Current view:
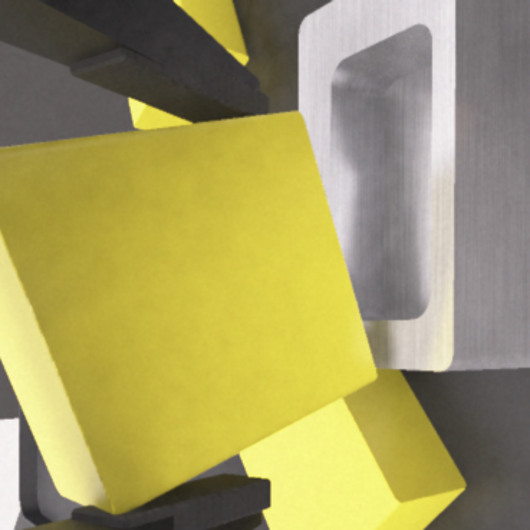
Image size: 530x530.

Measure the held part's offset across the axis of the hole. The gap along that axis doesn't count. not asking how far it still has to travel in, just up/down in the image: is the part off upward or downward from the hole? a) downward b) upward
a
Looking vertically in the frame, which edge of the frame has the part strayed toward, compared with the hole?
The bottom edge
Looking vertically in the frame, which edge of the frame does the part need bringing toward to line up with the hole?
The top edge
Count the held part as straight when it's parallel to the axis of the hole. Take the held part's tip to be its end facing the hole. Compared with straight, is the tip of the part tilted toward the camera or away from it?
The tip is tilted 5° away from the camera.
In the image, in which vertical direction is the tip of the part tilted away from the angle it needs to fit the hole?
Up
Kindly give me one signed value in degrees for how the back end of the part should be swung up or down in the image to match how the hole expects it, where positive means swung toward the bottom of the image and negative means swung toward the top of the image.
-19°
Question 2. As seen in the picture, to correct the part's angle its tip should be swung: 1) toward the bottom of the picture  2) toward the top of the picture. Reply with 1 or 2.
1
